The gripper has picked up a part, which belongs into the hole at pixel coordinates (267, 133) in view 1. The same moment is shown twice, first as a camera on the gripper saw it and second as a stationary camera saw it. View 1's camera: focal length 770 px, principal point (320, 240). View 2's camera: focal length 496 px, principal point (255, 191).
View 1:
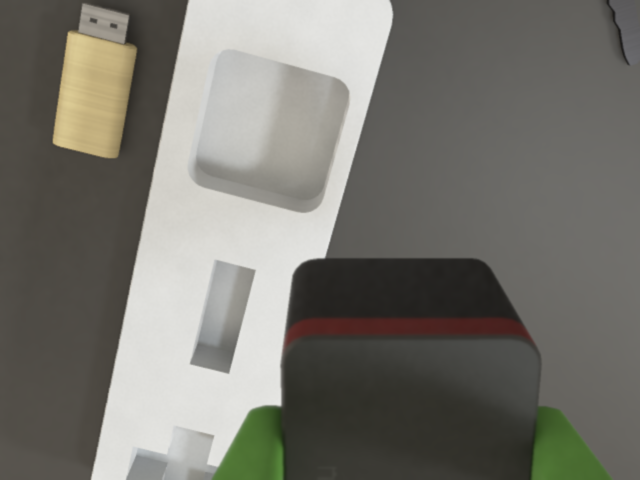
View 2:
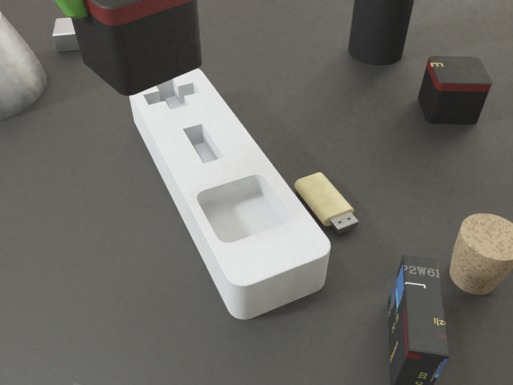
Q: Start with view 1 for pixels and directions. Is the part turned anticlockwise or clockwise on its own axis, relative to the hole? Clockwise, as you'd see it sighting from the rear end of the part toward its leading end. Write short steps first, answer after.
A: Across its leading end, its midline runs from (295, 350) to (486, 349)
Matched to the hole, that would run from (298, 326) to (481, 372)
So it's rolled about 15° anticlockwise
=> Anticlockwise
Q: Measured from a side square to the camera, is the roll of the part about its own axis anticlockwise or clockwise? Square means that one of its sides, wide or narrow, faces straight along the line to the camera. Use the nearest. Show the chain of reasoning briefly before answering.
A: Across its leading end, its midline runs from (295, 350) to (486, 349)
Square to the camera, that would run from (297, 364) to (485, 334)
So it's rolled about 10° clockwise
=> Clockwise
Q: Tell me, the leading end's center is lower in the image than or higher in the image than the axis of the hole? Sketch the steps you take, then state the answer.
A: Leading end at (390, 349), hole at (267, 133)
Gap along the axis ≈ 83.5 mm
Pushed straight in, it lands at (371, 222)
Its miss has a component of 88.3 px toward the bottom of the picture
Scale that way ≈ 3.37 px/mm
Offset = 88.3 / 3.37 = 26.2 mm
=> Lower
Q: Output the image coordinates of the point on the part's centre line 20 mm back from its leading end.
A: (399, 402)
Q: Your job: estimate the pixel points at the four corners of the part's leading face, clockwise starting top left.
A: (293, 260), (492, 259), (481, 433), (297, 433)
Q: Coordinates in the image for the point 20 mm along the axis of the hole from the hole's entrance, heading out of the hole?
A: (261, 147)
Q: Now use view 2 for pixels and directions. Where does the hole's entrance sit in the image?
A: (242, 206)
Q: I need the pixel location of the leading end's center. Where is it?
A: (142, 62)
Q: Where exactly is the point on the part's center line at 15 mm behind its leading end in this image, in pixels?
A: (136, 28)
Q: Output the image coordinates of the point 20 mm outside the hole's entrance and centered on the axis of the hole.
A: (242, 178)
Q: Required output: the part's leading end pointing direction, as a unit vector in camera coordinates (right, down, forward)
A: [0.00, 0.71, 0.70]
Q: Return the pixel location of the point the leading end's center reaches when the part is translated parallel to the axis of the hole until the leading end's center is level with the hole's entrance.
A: (167, 205)
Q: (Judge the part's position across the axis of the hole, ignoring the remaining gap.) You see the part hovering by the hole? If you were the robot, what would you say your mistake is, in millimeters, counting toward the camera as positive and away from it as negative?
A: -6.3 mm
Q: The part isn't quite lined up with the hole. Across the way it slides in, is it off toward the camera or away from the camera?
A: away
